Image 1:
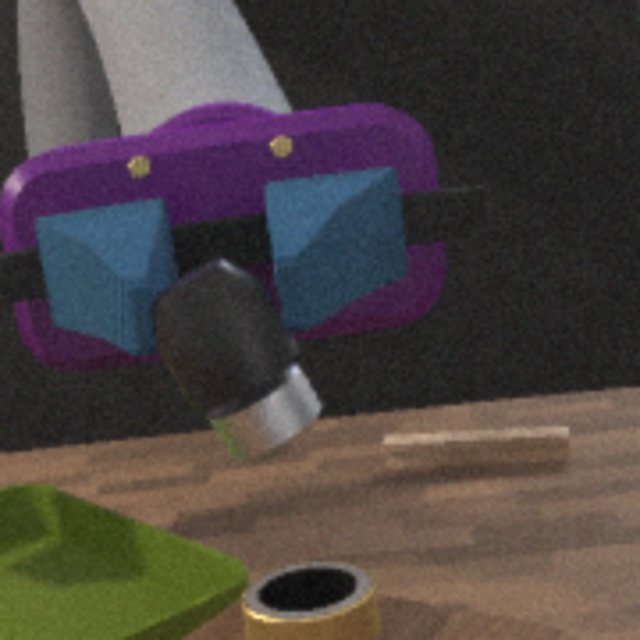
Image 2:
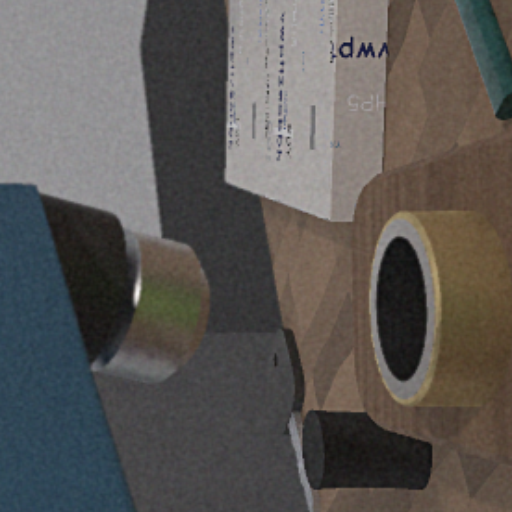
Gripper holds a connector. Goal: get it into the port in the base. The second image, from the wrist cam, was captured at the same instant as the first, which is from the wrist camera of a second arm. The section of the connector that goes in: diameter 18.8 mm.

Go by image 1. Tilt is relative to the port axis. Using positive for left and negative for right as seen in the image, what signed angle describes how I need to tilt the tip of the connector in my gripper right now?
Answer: 21.3°
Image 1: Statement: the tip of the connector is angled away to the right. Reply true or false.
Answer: true
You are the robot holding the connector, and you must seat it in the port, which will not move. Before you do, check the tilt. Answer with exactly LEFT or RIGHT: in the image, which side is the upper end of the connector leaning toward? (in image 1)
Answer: LEFT
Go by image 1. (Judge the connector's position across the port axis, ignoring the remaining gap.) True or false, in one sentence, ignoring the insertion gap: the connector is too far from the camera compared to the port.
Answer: True, it is too far from the camera.
